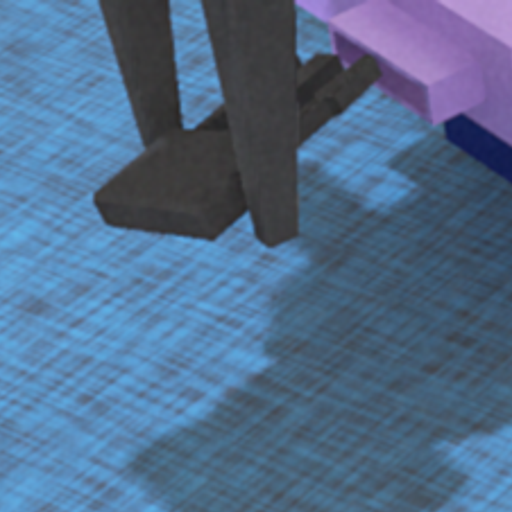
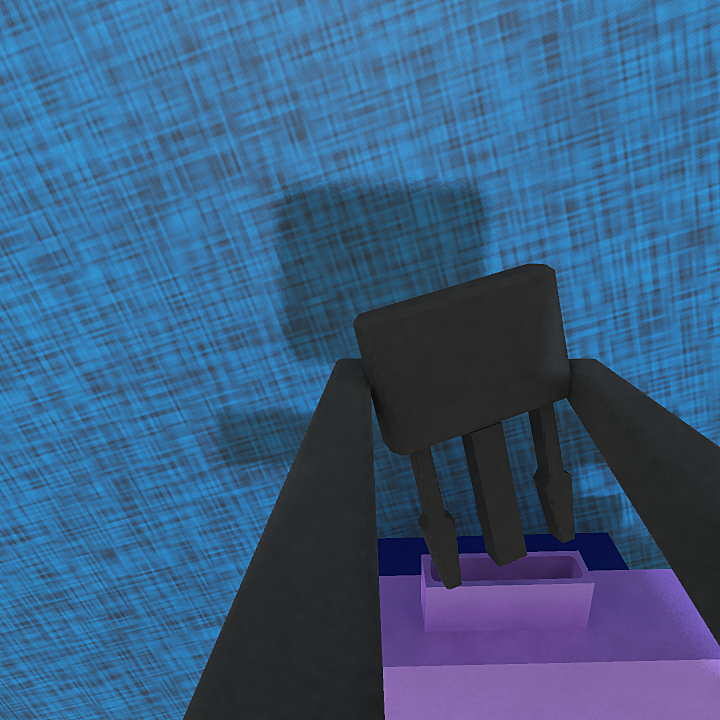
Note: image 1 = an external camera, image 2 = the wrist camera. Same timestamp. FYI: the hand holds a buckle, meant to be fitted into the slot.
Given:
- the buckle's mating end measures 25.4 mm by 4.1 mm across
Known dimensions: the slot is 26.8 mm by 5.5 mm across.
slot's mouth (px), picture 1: (379, 72)
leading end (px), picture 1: (334, 62)
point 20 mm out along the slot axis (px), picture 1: (281, 118)
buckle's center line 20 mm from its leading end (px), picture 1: (253, 131)
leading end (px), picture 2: (507, 556)
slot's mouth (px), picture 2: (504, 568)
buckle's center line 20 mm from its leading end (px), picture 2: (484, 446)
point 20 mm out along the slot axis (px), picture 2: (513, 476)
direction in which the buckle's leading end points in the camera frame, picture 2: [0.24, 0.93, 0.27]
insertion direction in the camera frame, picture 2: [0.03, 0.91, 0.40]
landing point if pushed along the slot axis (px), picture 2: (503, 600)
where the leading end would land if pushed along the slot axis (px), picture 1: (381, 40)
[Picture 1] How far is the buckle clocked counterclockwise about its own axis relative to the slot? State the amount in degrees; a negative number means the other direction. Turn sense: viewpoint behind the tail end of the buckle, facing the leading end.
16.3
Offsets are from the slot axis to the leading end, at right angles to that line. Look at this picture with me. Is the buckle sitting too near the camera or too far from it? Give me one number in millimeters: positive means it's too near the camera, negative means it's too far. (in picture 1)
+5.8 mm
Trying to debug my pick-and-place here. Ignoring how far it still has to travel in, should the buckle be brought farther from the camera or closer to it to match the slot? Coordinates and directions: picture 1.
Farther
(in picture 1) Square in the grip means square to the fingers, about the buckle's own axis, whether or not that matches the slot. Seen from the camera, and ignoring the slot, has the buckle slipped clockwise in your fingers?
No
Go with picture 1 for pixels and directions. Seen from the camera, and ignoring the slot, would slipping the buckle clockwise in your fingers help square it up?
Yes
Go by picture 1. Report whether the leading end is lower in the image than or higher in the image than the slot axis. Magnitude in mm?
4.7 mm higher
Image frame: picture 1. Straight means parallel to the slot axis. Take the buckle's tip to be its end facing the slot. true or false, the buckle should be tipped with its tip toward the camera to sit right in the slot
true
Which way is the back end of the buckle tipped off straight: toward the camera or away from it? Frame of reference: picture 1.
The back end is tipped toward the camera.
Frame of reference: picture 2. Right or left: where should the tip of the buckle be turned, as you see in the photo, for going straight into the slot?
left
